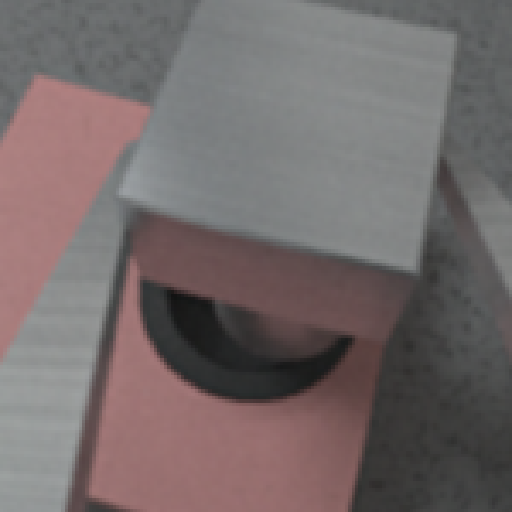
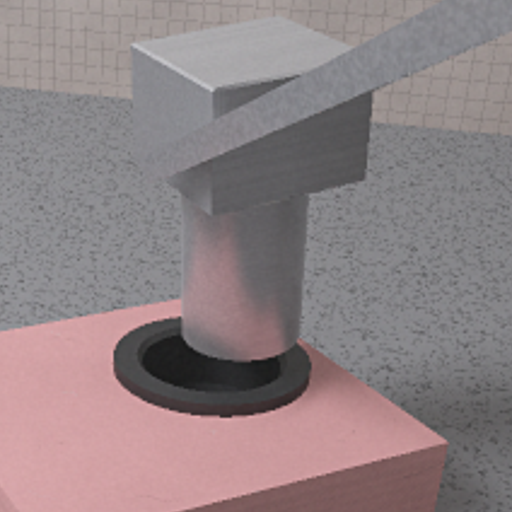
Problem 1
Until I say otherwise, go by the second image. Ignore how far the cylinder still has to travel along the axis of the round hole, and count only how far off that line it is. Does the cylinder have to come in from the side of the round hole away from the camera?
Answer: Yes
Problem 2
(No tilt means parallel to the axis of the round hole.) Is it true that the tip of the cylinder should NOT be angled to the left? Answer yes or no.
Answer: no
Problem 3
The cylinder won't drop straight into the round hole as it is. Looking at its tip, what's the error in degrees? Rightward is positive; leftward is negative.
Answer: +3°
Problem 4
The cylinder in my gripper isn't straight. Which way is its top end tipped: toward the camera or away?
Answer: Toward the camera.
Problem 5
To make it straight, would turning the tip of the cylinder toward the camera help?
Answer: Yes
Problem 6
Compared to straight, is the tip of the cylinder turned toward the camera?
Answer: No
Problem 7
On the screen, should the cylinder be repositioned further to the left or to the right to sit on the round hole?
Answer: It should be repositioned further to the left.
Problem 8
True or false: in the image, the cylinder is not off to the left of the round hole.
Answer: True
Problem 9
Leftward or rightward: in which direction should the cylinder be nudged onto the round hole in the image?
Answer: Leftward
